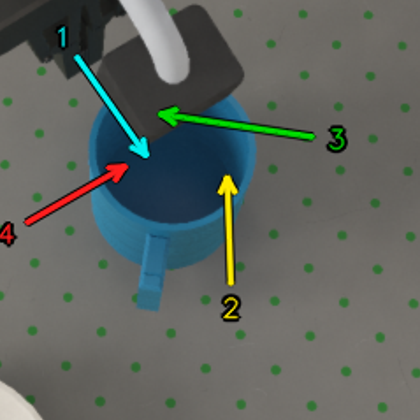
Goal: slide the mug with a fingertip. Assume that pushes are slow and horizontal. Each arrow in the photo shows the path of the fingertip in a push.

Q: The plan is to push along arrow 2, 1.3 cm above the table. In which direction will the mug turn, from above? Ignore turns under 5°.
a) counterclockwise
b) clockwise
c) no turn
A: a
